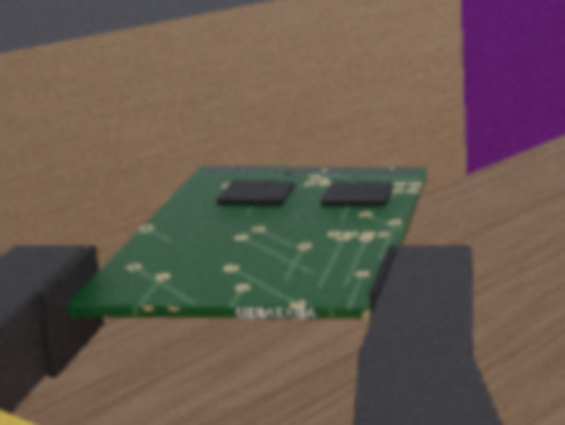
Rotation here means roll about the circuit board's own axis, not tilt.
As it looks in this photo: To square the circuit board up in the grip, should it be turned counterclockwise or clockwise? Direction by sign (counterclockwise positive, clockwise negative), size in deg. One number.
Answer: 0.6
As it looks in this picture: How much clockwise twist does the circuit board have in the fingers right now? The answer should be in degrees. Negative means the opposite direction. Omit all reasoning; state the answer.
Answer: 0.6
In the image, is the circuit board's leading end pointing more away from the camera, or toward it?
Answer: away
